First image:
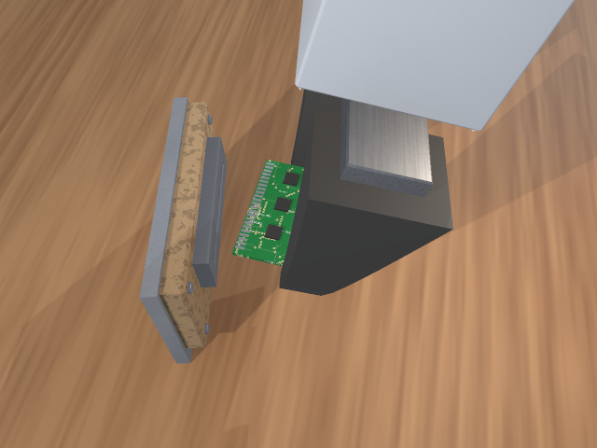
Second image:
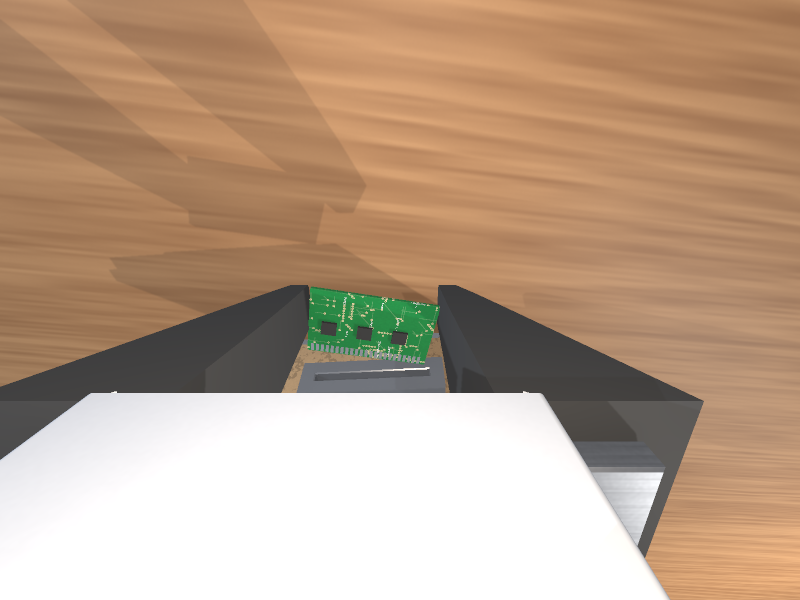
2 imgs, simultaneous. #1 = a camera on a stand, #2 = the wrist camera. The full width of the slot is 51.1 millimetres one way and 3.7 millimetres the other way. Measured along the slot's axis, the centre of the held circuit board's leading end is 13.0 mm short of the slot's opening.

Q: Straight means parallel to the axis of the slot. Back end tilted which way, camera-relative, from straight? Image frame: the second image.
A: Away from the camera.

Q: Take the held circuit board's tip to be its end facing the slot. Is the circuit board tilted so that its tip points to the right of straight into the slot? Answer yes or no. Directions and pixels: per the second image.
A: no

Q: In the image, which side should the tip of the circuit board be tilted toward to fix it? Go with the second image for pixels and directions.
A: Right

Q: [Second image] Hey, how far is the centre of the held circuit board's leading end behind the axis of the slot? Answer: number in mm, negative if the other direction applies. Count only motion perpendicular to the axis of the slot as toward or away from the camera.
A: -0.8

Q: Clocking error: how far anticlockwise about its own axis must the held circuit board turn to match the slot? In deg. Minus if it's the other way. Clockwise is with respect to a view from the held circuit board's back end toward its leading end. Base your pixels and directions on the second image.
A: 0
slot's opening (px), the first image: (218, 208)
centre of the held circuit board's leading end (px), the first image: (250, 204)
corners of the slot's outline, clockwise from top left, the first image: (222, 158), (223, 164), (214, 263), (213, 258)
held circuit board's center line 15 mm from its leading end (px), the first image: (286, 212)
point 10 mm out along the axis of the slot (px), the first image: (243, 206)
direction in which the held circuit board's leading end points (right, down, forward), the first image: [-0.97, -0.22, 0.11]
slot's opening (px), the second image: (371, 374)
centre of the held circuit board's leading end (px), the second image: (366, 356)
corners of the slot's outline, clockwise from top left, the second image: (315, 373), (428, 368), (429, 375), (314, 380)
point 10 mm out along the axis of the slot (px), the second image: (368, 359)
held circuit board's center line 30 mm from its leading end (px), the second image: (376, 296)
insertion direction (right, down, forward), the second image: [0.07, 0.77, 0.63]
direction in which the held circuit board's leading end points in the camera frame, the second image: [-0.18, 0.83, 0.54]
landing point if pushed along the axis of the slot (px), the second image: (370, 376)
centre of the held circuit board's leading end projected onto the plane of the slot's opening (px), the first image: (218, 205)

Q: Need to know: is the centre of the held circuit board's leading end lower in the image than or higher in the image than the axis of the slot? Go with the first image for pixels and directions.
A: higher

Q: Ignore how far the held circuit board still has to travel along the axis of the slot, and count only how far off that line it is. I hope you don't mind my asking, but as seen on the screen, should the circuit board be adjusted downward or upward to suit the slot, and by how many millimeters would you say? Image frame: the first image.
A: Downward, 0.9 mm
